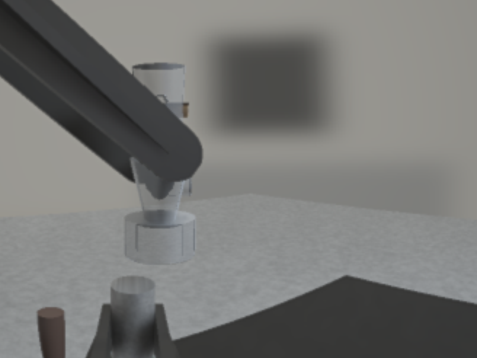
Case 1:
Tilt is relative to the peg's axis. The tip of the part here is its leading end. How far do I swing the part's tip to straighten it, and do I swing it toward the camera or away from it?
2°, away from the camera
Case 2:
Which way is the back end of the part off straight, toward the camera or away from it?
Away from the camera, by 2°.
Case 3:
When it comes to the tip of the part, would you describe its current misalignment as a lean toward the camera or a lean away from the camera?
Toward
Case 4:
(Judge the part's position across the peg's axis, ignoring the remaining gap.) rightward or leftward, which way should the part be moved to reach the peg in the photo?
leftward
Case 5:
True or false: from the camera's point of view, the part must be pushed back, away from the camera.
False
